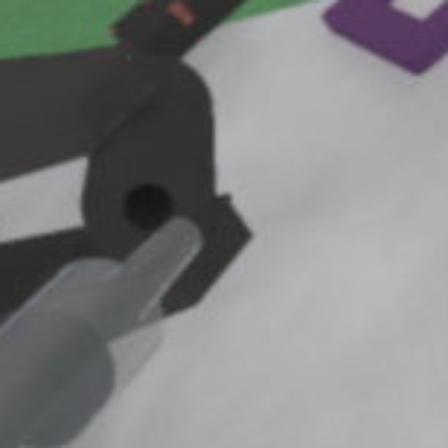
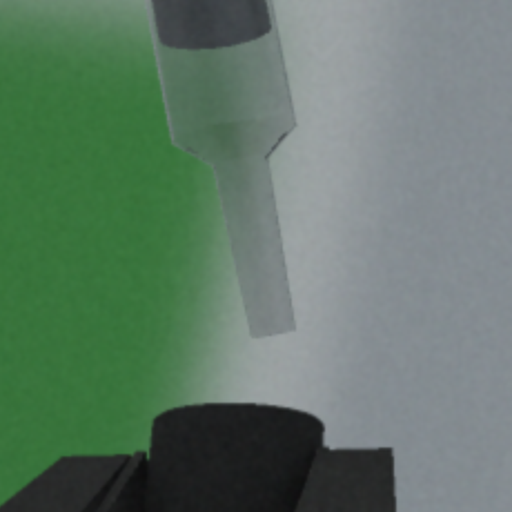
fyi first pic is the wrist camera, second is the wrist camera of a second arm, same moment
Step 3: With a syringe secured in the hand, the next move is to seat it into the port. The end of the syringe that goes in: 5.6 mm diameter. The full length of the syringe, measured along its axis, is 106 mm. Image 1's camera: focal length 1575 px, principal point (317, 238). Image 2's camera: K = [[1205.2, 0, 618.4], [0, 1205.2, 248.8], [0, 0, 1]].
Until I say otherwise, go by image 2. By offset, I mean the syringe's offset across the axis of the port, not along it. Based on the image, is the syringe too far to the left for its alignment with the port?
No
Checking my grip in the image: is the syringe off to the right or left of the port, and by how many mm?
Right, 2.6 mm
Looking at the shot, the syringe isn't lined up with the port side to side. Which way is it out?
Right
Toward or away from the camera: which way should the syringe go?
Toward the camera
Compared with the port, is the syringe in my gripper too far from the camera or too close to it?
It's too far from the camera.
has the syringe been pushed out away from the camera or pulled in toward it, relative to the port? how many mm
pushed out away from the camera, 3.1 mm
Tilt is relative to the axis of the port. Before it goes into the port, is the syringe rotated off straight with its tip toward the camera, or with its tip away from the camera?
It's rotated with its tip away from the camera.
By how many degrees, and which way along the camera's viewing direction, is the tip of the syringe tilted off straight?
15° away from the camera
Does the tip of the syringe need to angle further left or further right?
Further left
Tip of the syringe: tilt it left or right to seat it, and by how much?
Left by 14°
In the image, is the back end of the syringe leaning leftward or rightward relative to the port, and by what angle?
Leftward, 14°
